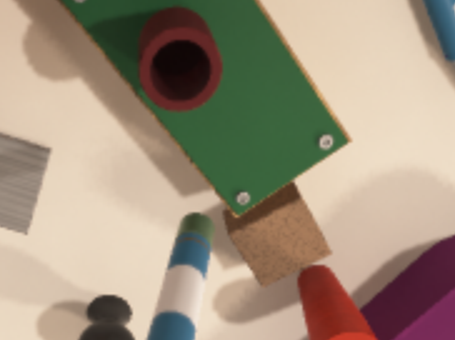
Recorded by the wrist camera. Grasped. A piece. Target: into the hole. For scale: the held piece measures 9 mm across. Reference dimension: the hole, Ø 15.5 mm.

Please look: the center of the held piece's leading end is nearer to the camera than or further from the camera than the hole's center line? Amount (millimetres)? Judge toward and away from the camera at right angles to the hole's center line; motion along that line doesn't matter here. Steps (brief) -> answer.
Leading end at (197, 226), hole at (180, 71)
Gap along the axis ≈ 21.5 mm
Pushed straight in, it lands at (191, 189)
Its miss has a component of 117.3 px further from the camera
Scale that way ≈ 3.57 px/mm
Offset = 117.3 / 3.57 = 32.9 mm
Answer: 32.9 mm further
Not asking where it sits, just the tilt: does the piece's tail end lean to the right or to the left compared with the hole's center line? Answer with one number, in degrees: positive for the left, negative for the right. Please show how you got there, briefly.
Leading end at (197, 226)
30 mm back along its center line: (181, 295)
If it were straight, that would be at (208, 295)
The difference has a component of 26.9 px to the left
At about 4.73 px/mm, that's 26.9 / 4.73 = 5.7 mm
Its tail end leans asin(5.7 / 30) = 11° that way, so its leading end points to the right
Answer: 11
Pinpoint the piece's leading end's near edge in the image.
(195, 214)
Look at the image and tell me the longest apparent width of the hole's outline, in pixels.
63
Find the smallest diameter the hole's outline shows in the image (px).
60
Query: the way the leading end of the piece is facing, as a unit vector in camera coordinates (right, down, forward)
[0.21, -0.54, 0.81]
